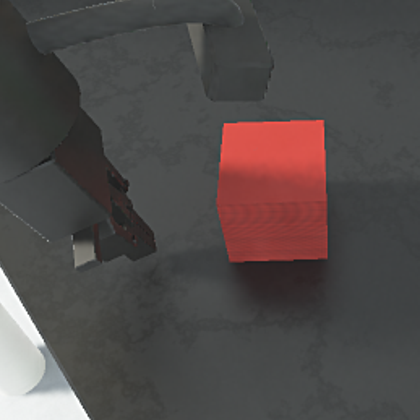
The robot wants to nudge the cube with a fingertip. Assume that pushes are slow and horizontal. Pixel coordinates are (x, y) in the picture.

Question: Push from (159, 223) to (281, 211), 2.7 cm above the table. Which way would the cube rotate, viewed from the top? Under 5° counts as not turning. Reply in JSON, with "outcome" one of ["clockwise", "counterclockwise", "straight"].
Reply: {"outcome": "counterclockwise"}
